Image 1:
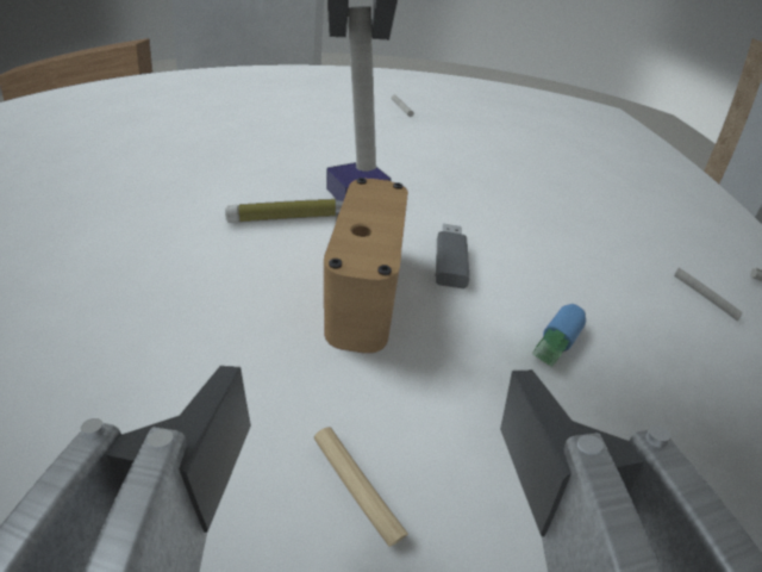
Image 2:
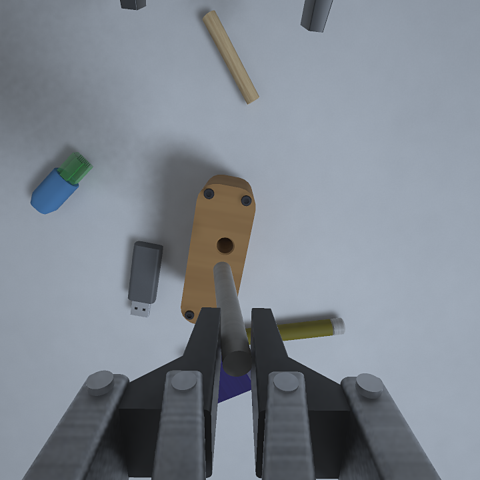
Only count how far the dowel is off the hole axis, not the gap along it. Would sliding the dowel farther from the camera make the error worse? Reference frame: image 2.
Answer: Yes
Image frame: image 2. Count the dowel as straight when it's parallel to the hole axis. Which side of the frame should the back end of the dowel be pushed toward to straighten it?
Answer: Left
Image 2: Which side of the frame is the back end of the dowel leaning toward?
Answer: Right
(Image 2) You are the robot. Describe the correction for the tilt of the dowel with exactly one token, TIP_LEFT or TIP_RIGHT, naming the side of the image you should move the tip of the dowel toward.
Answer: TIP_RIGHT
